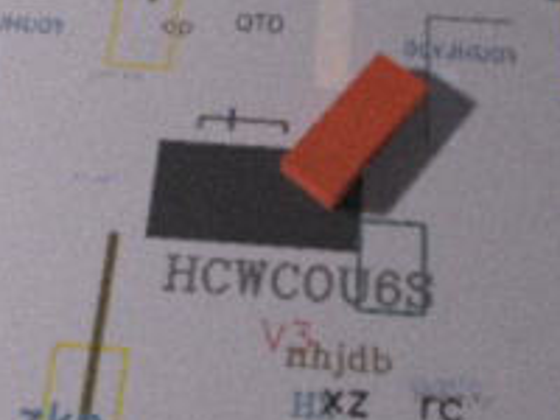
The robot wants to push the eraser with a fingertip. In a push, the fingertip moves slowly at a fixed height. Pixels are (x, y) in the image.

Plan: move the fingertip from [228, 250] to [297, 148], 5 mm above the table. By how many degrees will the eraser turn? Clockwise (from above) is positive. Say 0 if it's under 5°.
13
